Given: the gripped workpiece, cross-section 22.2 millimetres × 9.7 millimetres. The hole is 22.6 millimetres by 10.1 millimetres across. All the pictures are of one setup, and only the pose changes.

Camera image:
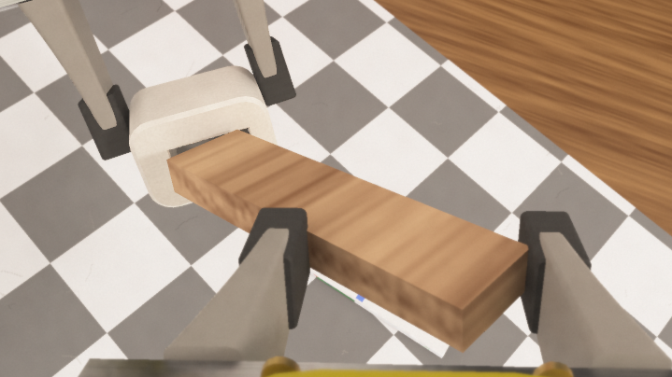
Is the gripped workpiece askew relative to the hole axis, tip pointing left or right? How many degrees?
left, 29.3 degrees

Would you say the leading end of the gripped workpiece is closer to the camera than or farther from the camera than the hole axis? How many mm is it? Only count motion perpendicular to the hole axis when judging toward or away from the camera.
closer, 3.6 mm

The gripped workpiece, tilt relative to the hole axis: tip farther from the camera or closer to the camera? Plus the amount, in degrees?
farther, 4.9 degrees

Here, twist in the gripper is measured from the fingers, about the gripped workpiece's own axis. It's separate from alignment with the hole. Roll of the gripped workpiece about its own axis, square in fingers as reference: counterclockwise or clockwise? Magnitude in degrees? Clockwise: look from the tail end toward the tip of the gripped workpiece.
counterclockwise, 5.3 degrees

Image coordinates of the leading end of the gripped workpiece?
(206,159)

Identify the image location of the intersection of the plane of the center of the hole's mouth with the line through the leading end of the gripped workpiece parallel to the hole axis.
(203,144)

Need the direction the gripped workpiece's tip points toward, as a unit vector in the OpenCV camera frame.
[-0.75, -0.25, 0.62]

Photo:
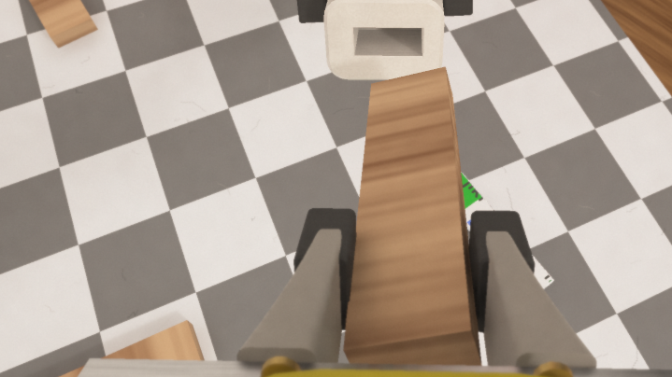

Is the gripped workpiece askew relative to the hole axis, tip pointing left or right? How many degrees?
0.0 degrees

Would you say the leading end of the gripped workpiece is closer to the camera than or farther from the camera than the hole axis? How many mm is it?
farther, 1.7 mm

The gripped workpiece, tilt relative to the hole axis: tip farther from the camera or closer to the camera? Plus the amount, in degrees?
0.0 degrees

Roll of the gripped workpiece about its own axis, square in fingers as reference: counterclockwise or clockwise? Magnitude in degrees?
counterclockwise, 15.1 degrees

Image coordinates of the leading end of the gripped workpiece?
(412,89)

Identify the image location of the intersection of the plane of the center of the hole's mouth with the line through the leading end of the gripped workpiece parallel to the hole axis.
(412,48)

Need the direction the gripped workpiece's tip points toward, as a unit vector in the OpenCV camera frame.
[0.03, -0.57, 0.82]

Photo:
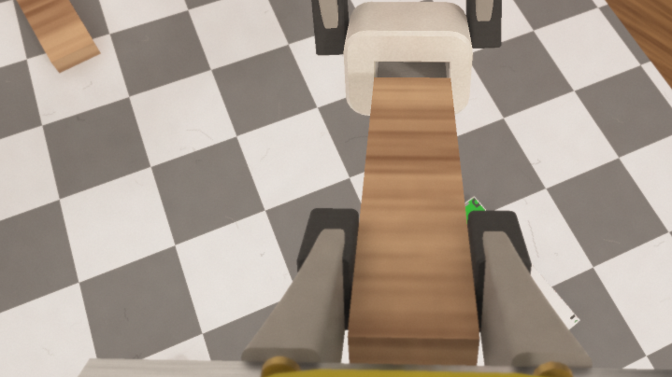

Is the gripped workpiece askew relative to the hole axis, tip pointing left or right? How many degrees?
0.0 degrees

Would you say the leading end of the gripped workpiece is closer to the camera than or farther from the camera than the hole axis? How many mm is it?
0.0 mm

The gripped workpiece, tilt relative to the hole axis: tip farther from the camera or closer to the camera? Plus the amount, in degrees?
0.0 degrees

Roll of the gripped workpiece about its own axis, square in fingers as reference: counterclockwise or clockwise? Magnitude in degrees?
0.0 degrees

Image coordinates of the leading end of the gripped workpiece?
(412,92)

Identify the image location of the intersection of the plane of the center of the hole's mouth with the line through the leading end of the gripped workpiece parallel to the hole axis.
(412,77)

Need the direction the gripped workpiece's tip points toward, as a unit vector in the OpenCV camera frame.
[0.03, -0.55, 0.83]

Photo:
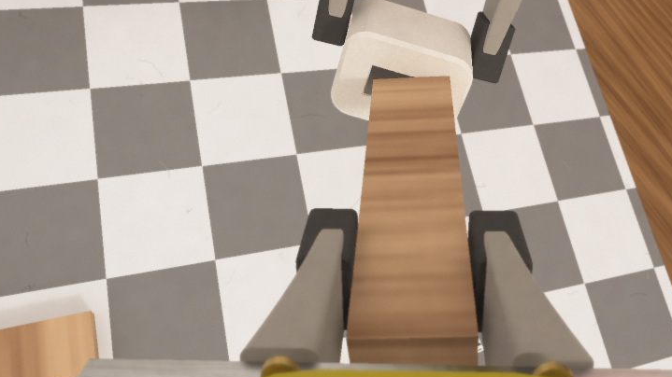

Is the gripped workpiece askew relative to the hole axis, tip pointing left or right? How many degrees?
left, 2.5 degrees

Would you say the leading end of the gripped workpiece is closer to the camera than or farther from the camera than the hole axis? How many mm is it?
closer, 0.3 mm

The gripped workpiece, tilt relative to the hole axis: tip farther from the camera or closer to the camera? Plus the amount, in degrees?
farther, 2.8 degrees

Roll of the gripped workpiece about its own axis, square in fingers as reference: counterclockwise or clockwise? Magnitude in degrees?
counterclockwise, 3.5 degrees

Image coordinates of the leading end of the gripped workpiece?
(412,92)

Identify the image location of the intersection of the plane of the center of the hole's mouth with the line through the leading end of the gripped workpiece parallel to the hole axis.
(412,90)

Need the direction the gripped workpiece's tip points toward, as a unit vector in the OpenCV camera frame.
[0.03, -0.55, 0.83]

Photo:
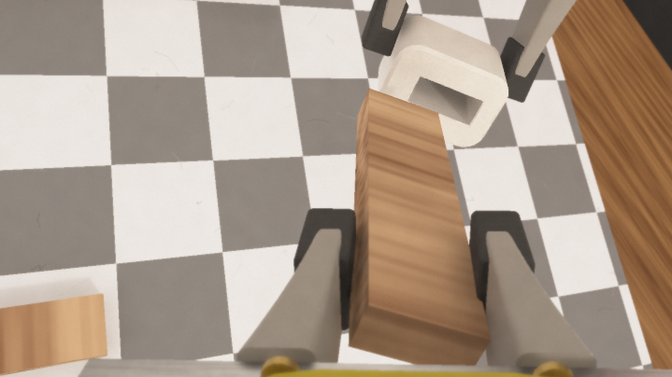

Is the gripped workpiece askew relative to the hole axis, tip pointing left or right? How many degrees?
left, 3.7 degrees

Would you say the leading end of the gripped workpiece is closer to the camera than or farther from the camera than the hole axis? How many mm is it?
closer, 5.5 mm

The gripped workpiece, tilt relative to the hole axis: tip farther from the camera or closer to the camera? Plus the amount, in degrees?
farther, 6.8 degrees

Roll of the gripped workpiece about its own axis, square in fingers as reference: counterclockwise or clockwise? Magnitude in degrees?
clockwise, 21.8 degrees

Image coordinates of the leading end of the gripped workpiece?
(397,114)

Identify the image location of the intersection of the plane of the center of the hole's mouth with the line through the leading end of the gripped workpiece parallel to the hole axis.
(398,88)

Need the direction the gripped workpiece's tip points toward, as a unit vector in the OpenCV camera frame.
[-0.03, -0.46, 0.89]

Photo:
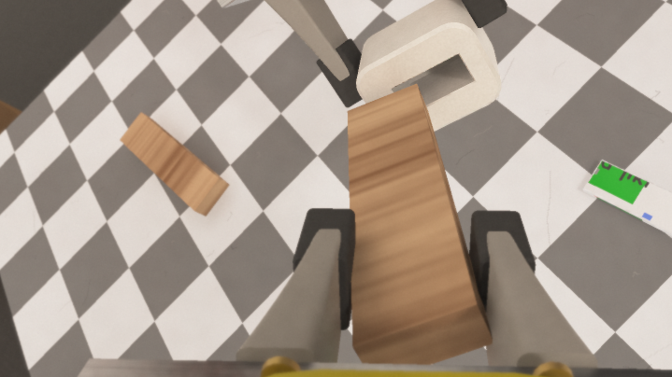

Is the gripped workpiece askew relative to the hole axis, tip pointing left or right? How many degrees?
left, 6.4 degrees

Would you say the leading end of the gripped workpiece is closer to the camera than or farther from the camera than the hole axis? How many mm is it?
farther, 7.6 mm

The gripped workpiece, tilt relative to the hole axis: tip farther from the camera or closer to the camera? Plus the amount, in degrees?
farther, 4.0 degrees

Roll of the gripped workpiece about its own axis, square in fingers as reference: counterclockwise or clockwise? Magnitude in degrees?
counterclockwise, 21.6 degrees

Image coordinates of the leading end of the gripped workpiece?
(388,110)

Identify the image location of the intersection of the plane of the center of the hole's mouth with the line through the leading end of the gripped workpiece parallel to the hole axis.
(388,106)

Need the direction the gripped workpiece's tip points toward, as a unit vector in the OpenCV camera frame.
[-0.07, -0.47, 0.88]

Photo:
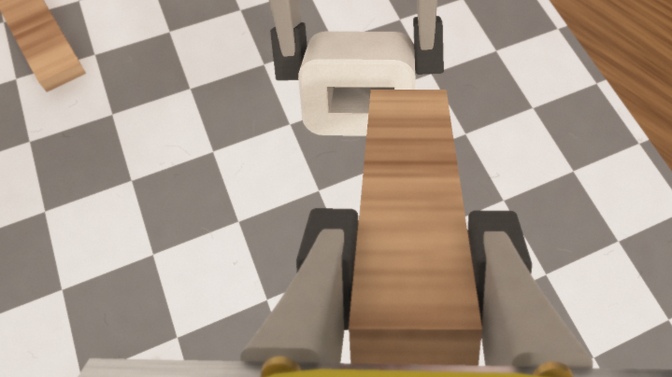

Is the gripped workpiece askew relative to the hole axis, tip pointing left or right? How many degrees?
left, 0.4 degrees

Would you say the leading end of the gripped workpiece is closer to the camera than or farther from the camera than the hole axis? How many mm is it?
closer, 12.4 mm

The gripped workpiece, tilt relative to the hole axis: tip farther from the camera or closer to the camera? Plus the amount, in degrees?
farther, 2.8 degrees

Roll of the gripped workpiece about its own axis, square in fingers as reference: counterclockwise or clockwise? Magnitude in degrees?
0.0 degrees

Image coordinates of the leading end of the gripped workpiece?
(408,104)

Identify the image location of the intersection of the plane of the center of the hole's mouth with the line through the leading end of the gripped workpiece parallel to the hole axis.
(408,70)

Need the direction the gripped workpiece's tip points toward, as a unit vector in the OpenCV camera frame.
[0.01, -0.50, 0.87]

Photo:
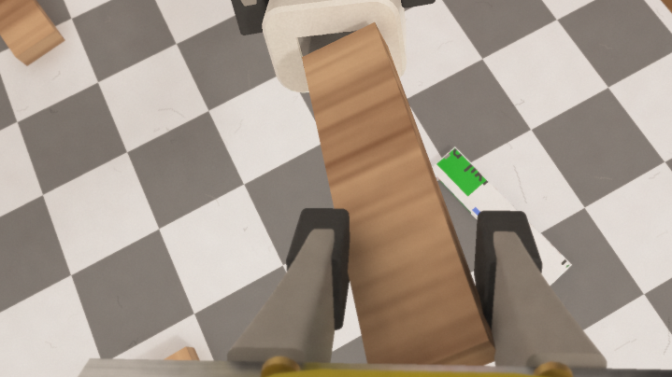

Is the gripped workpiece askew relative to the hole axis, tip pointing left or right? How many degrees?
left, 14.4 degrees

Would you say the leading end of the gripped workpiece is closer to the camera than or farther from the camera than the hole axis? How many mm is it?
closer, 2.4 mm

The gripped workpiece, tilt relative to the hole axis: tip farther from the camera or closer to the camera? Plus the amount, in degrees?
closer, 4.2 degrees

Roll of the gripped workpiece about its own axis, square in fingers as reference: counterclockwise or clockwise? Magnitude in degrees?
counterclockwise, 21.5 degrees

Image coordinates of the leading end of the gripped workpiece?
(345,51)

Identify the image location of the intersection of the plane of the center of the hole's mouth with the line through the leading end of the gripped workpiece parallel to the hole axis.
(346,42)

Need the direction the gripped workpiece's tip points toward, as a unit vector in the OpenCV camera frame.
[-0.23, -0.71, 0.67]
